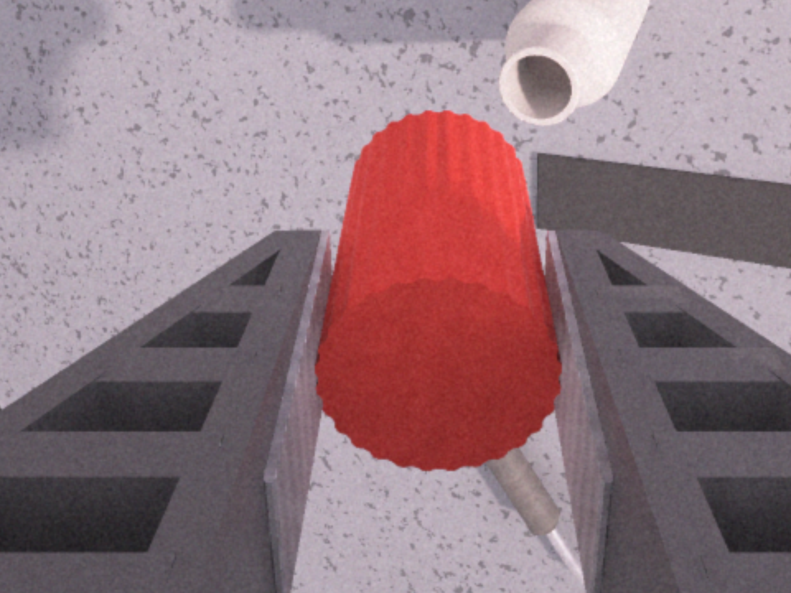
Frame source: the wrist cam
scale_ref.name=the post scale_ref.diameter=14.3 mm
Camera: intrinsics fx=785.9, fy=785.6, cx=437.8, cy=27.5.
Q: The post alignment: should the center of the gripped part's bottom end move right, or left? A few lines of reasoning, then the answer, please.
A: Leading end at (438, 188), post at (538, 87)
Gap along the axis ≈ 43.6 mm
Pushed straight on, it lands at (524, 77)
Its miss has a component of 14.3 px left
Scale that way ≈ 5.7 px/mm
Offset = 14.3 / 5.7 = 2.5 mm
So: Right

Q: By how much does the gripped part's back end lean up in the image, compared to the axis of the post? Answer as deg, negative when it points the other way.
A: -5

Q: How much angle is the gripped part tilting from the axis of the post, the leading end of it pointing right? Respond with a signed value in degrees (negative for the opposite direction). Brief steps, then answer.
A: Leading end at (438, 188)
30 mm back along its center line: (438, 373)
If it were straight, that would be at (322, 337)
The difference has a component of 109.6 px right
At about 10.75 px/mm, that's 109.6 / 10.75 = 10.2 mm
Its back end leans asin(10.2 / 30) = 20° that way, so its leading end points left
So: -20

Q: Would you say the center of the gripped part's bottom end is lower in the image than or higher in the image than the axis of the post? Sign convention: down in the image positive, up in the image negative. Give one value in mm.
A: -1.4

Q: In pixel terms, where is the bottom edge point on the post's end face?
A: (536, 125)

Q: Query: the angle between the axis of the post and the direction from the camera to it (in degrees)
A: 23°

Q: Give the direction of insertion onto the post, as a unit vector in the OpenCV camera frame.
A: [0.34, -0.25, 0.91]

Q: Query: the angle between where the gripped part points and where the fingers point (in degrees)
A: 0°

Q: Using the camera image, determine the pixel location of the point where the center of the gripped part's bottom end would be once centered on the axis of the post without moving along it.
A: (457, 202)
